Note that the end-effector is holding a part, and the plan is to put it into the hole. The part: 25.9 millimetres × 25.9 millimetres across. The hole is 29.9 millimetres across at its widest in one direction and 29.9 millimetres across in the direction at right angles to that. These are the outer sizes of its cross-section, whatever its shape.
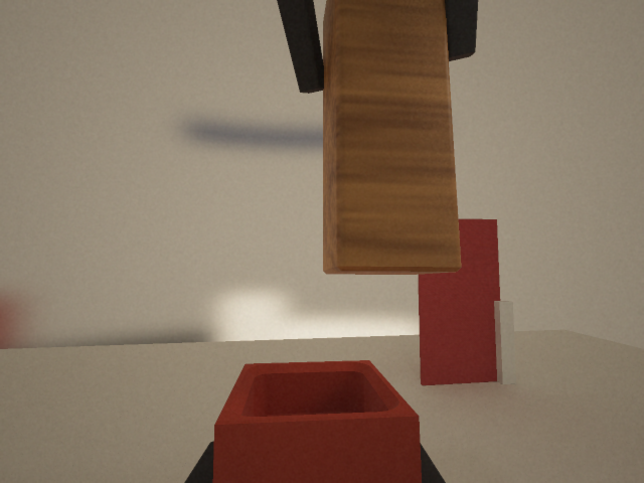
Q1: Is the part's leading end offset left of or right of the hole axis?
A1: Right

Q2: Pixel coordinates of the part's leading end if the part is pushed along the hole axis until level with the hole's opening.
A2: [386, 386]

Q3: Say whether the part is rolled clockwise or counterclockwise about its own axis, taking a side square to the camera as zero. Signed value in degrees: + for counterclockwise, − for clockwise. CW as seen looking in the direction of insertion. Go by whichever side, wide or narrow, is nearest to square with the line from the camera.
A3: 17

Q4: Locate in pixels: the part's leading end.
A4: [383, 273]

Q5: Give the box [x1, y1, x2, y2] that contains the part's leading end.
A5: [325, 270, 458, 274]

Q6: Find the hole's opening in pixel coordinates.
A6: [312, 383]

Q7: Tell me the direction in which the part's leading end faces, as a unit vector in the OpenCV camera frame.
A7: [0.00, 0.99, -0.14]

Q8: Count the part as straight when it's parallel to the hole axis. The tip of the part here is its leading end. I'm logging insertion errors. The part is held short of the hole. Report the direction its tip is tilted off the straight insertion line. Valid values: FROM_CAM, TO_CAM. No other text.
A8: TO_CAM

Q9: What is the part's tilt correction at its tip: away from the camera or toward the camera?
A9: The tip needs 2° away from the camera.

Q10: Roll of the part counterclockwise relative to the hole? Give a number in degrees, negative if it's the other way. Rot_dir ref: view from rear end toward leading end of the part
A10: 1

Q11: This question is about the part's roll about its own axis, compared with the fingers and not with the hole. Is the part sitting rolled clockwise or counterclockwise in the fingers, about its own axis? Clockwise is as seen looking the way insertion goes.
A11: Counterclockwise

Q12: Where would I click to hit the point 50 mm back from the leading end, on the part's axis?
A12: [377, 79]

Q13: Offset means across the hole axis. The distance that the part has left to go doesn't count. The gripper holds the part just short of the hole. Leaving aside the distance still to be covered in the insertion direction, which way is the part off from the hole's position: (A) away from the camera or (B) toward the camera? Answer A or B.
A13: B

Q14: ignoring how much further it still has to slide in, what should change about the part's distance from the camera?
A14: make it farther

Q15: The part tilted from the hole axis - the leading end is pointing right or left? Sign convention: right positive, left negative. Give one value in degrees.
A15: 0

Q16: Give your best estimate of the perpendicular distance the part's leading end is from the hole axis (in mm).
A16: 17 mm

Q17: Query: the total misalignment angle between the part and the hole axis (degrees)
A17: 2 degrees
